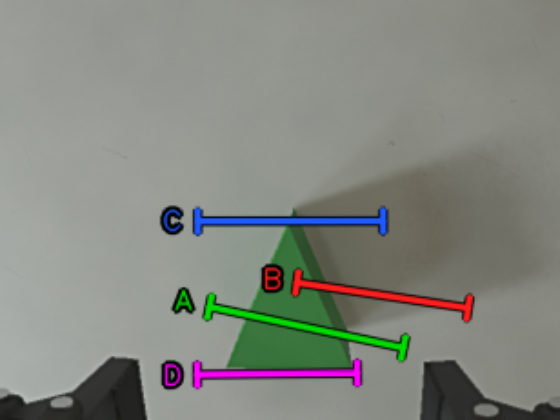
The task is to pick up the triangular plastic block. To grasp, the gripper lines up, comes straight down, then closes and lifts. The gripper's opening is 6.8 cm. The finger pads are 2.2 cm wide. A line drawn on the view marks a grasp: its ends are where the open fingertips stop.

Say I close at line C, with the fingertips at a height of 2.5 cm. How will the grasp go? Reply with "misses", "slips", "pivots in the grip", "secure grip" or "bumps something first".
secure grip
